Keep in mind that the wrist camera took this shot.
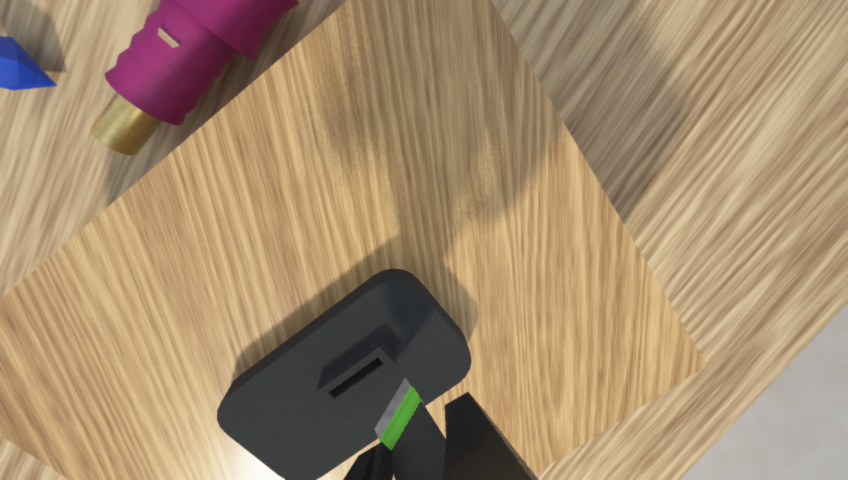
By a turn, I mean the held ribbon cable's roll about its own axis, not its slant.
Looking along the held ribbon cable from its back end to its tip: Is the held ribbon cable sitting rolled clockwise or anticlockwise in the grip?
anticlockwise
